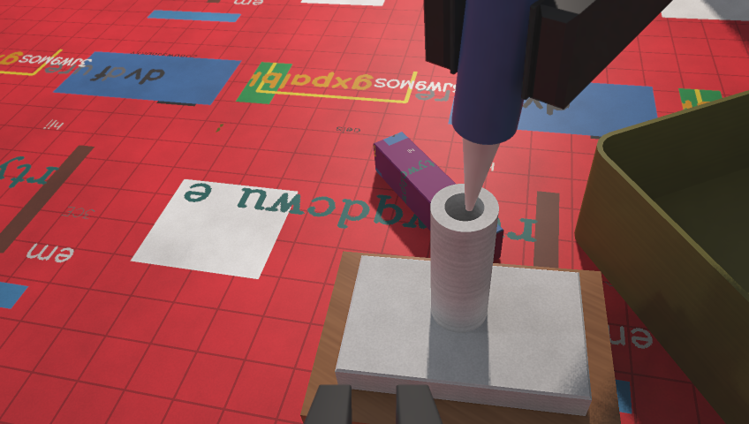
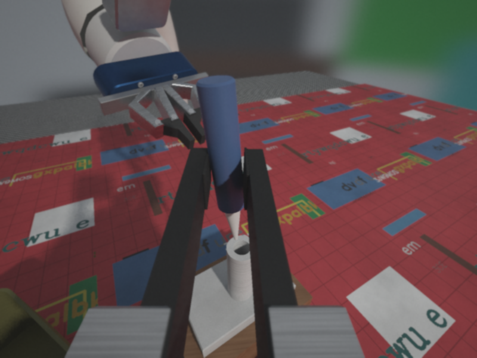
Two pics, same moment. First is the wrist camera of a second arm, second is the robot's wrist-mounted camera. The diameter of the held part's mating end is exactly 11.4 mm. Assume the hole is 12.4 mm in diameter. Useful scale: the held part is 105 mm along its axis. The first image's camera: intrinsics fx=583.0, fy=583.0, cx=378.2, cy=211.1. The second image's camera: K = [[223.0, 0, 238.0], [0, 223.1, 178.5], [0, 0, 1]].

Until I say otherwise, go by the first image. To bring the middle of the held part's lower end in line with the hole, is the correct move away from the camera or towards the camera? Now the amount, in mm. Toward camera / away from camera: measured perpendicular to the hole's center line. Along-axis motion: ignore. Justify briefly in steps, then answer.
The first image: tip at [469, 208], hole at [464, 206]
The second image: tip at [235, 238], hole at [241, 247]
Let g be the gap along the axis, d the offset away from the first image's camera, and s the offset to the right in the first image
s ≈ 1.5 mm
In the first image it looks -0.4 mm out along the axis: 0.7 g + 0.71 d = -0.4
In the second image it looks 5.6 mm out along the axis: 0.6 g - 0.65 d - 0.46 s = 5.6
Solving: g = 4.8 mm, d = -5.3 mm
So: Away, 5.3 mm
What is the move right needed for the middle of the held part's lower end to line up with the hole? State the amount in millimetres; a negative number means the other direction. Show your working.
Tip at [469, 208], hole at [464, 206]
Gap along the axis ≈ 4.7 mm
Pushed straight in, it lands at [468, 219]
Its miss has a component of 4.8 px right
Scale that way ≈ 3.26 px/mm
Offset = 4.8 / 3.26 = 1.5 mm
So: -1.5
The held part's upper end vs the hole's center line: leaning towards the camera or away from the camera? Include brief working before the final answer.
If it were straight, the held part would be seen about 45° from end-on
It's seen about 42° from end-on
Its upper end leans 45 - 42 = 3° towards the camera, so its tip points away from the camera
So: Towards
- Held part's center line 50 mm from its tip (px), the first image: [494, 68]
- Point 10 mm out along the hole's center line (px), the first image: [465, 183]
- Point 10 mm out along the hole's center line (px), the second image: [241, 238]
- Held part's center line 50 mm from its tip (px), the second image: [228, 182]
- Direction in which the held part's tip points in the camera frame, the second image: [0.08, 0.80, 0.59]
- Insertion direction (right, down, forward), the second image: [-0.01, 0.81, 0.59]
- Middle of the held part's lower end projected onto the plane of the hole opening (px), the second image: [235, 243]
